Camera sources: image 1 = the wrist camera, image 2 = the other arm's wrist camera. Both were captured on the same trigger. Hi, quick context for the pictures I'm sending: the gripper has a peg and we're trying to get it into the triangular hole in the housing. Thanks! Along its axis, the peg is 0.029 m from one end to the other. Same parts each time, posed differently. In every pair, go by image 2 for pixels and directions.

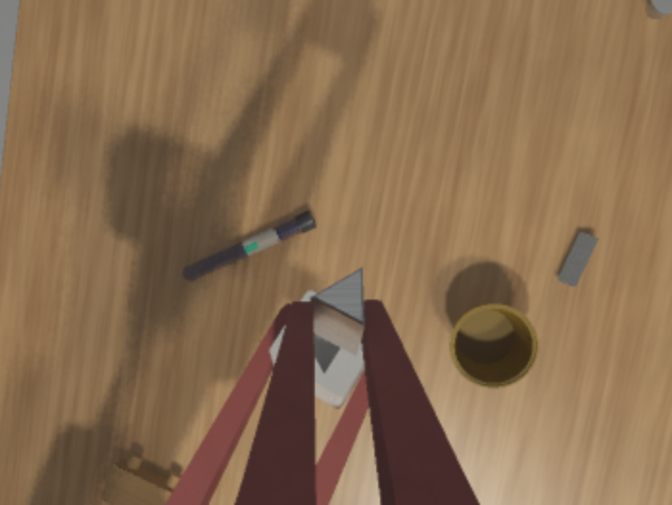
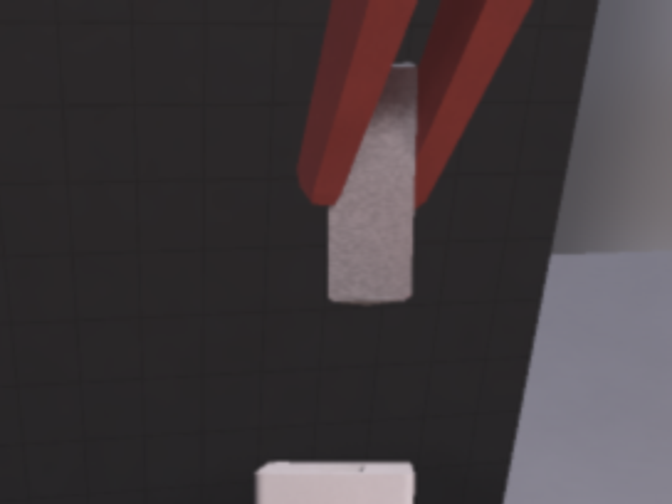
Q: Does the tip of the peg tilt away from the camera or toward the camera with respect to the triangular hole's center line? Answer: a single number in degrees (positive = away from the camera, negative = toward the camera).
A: 0
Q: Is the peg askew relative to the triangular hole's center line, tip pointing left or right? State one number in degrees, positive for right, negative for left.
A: 0
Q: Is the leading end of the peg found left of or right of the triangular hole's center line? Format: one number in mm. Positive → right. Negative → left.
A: 3.9
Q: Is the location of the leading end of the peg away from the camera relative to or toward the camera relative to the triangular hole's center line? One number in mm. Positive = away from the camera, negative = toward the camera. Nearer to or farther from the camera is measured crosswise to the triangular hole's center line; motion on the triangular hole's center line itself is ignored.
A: -0.5
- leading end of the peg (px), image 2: (368, 302)
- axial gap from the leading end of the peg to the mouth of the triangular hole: 22.4 mm

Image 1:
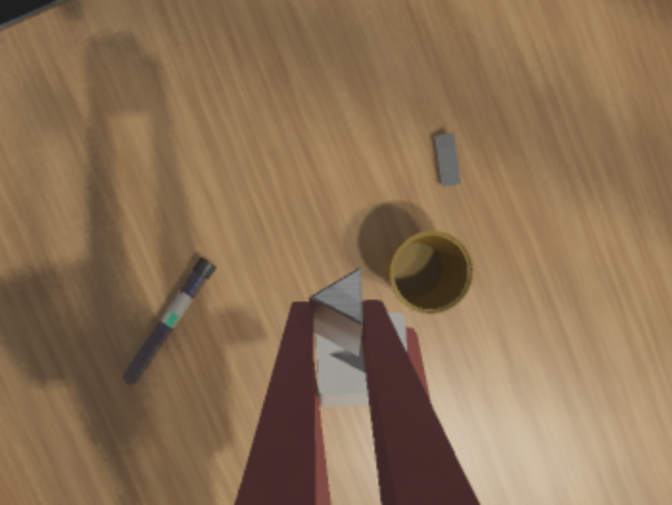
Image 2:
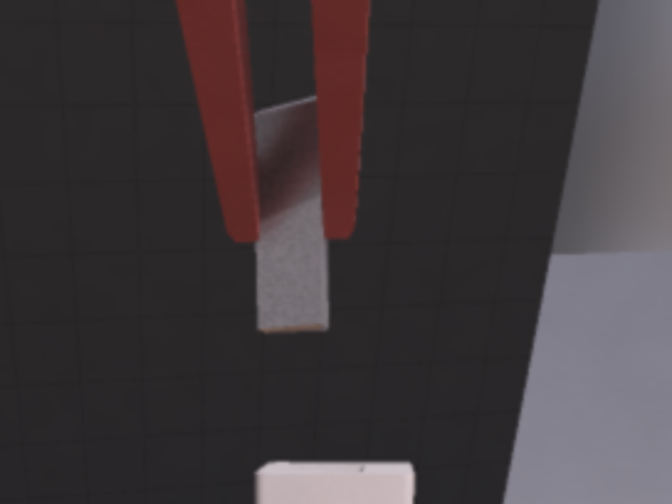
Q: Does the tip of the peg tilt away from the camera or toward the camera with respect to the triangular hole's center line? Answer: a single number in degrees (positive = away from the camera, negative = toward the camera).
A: 0
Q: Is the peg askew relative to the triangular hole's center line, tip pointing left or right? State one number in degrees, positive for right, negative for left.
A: 1
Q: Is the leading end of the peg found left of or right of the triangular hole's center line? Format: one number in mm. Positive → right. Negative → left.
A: -4.9
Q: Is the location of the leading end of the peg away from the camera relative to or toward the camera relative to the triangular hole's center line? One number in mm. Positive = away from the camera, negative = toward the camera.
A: 1.4
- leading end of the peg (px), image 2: (302, 330)
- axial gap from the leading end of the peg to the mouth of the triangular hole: 19.0 mm

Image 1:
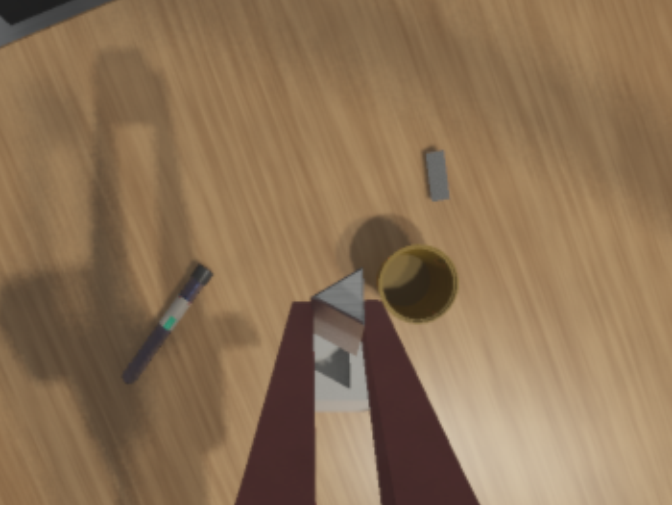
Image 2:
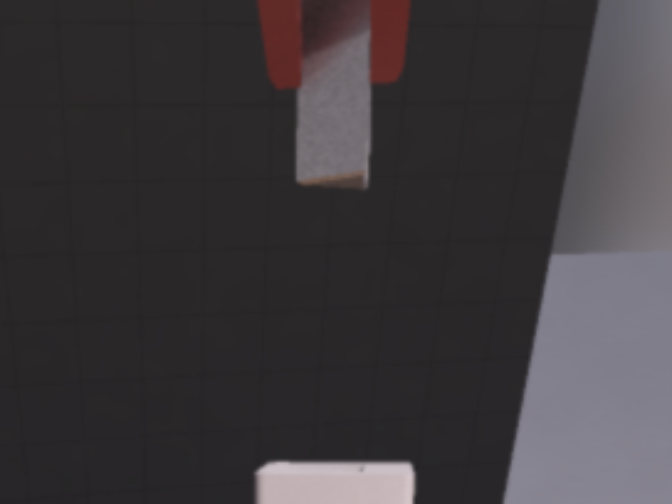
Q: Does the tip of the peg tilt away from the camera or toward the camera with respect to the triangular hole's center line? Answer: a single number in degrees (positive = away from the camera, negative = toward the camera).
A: 0
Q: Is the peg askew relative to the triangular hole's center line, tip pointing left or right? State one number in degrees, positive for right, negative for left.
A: 0
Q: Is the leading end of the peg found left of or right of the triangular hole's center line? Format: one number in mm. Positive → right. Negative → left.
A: 0.3
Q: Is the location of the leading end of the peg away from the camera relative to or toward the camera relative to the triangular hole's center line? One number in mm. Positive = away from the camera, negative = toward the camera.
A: 0.0
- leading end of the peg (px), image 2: (343, 183)
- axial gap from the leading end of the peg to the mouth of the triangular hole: 37.8 mm

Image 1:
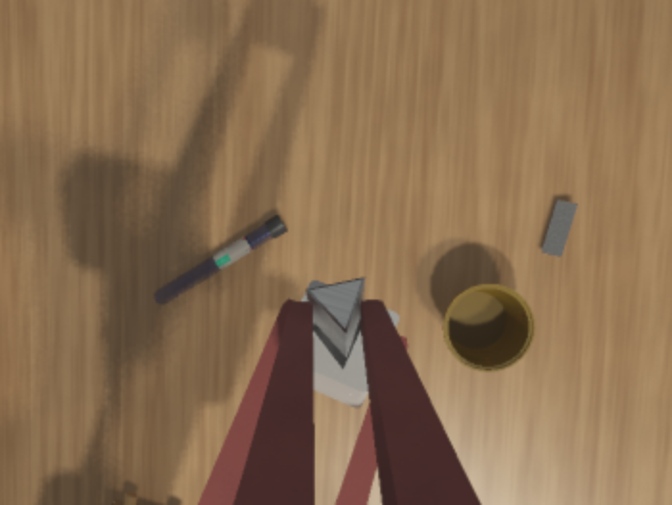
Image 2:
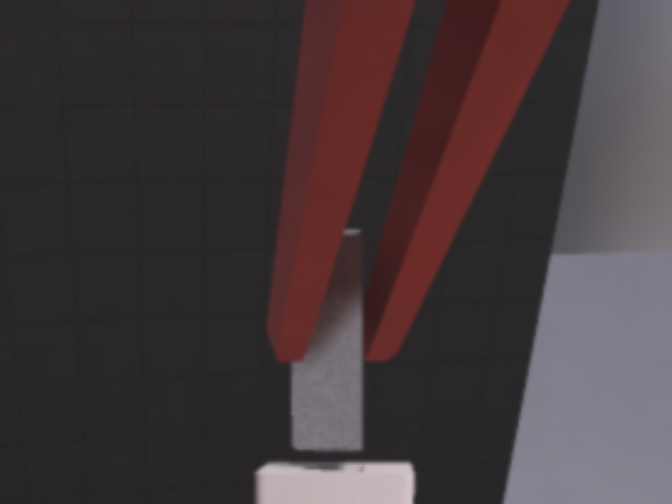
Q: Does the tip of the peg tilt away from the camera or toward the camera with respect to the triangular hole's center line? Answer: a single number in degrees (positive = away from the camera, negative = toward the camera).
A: 4
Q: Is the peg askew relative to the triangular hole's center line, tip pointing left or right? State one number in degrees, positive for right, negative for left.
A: 1
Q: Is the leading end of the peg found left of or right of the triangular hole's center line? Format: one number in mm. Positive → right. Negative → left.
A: 0.1
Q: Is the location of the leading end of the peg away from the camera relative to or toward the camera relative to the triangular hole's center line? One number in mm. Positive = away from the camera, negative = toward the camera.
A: 0.6
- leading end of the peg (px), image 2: (337, 448)
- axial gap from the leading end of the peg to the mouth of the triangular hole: 2.7 mm
